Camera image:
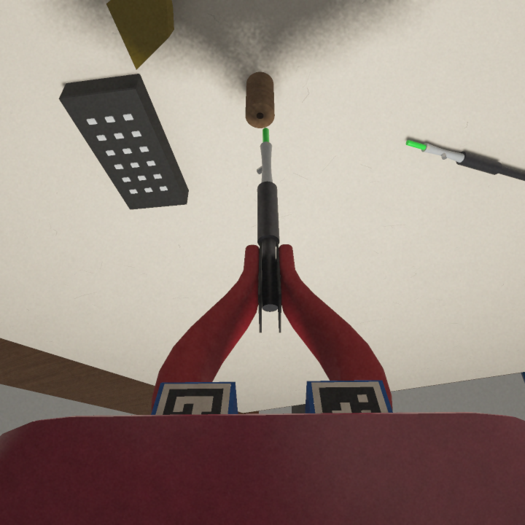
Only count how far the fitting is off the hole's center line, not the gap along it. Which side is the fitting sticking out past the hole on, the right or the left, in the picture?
right

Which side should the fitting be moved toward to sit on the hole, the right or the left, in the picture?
left

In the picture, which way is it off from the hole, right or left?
right

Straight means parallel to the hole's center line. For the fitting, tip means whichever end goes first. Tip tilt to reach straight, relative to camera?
2.4° toward the camera.

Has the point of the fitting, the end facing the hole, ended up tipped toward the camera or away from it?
Away from it

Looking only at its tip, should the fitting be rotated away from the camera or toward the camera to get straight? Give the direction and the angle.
Toward the camera, 2.4°
